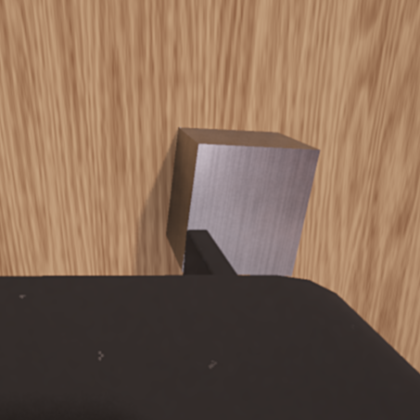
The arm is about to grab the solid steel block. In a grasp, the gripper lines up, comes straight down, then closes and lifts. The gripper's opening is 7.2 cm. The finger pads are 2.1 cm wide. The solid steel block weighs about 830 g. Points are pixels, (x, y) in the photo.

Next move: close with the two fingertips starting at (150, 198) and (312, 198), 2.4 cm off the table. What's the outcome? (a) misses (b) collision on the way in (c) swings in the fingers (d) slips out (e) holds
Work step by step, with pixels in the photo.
Way in: clear.
The fingers overlap it by 1.6 cm from their tips.
Width at the pads: 4.8 cm
Once gripped, the pads press on it head-on.
Weight: about 830 g
Center of mass: (232, 198), 0.1 cm horizontally from the middle of where it's gripped
The pads can hold that.
Answer: e
